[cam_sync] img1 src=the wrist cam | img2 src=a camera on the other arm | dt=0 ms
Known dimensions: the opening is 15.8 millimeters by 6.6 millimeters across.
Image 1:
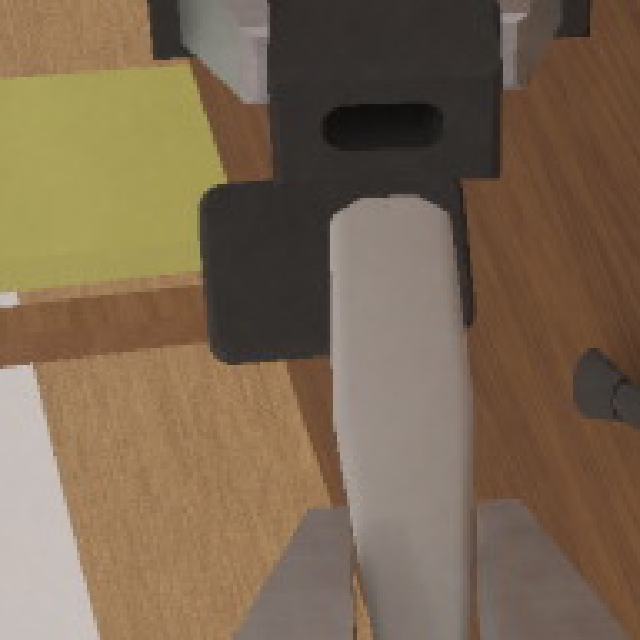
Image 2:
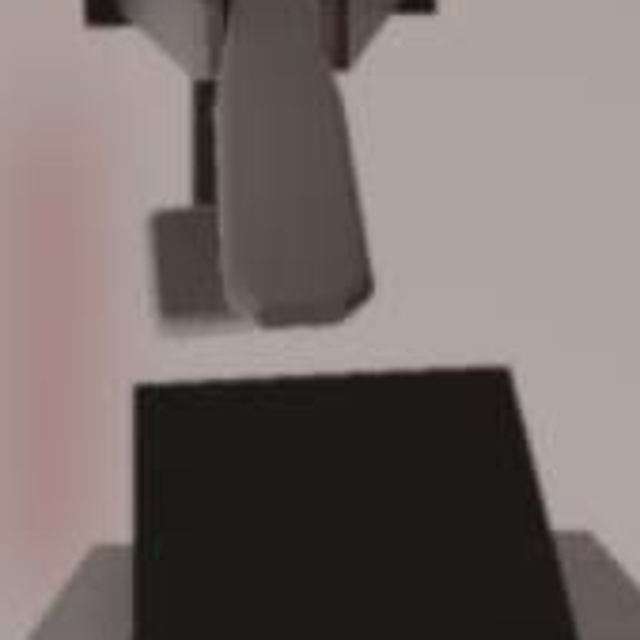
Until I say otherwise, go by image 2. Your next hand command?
It's lined up and straight, so guide it straight in.
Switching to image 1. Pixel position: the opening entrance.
(383, 126)
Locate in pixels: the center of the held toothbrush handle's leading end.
(389, 207)
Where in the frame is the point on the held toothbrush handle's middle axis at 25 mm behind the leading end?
(398, 332)
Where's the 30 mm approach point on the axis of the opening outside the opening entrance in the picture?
(392, 255)
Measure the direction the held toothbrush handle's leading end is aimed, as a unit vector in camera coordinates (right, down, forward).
[-0.06, -0.67, 0.74]
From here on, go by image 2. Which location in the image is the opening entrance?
(317, 452)
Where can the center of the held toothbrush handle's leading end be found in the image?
(302, 315)
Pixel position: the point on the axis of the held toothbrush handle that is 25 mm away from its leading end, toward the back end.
(286, 174)
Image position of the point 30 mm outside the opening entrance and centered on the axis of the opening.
(295, 252)
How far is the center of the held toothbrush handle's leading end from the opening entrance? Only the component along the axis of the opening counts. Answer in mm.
20 mm
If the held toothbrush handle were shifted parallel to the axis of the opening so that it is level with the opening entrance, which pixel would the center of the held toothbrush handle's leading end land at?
(317, 452)
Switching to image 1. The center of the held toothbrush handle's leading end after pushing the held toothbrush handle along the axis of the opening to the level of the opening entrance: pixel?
(383, 126)
